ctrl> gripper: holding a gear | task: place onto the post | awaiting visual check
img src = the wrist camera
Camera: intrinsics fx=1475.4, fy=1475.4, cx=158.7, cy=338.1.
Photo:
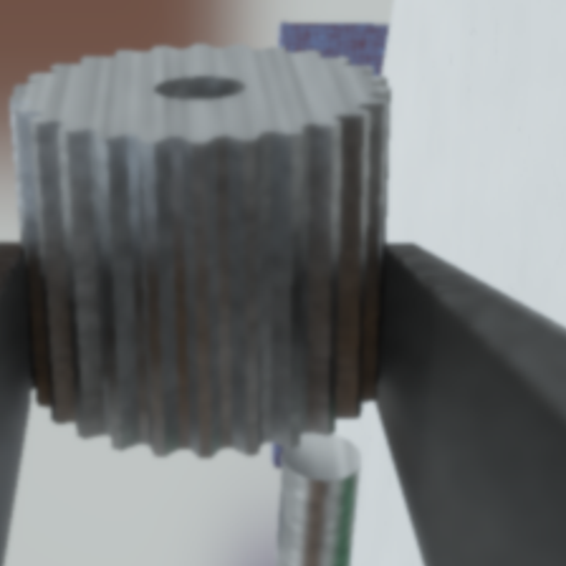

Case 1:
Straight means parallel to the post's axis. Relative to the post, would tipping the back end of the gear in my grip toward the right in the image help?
Yes
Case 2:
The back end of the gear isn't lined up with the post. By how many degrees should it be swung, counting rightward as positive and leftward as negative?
+3°
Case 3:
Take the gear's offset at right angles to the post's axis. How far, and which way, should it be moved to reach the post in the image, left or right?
9.3 mm right
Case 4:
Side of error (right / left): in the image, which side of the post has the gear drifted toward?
Left
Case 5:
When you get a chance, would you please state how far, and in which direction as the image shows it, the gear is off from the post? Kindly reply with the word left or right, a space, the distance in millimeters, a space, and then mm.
left 9.3 mm
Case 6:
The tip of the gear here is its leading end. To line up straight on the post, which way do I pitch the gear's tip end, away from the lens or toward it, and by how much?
Away from the lens, 9°
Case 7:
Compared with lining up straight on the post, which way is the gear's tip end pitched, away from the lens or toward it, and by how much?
Toward the lens, 9°
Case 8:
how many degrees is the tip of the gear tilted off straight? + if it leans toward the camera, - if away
+9°
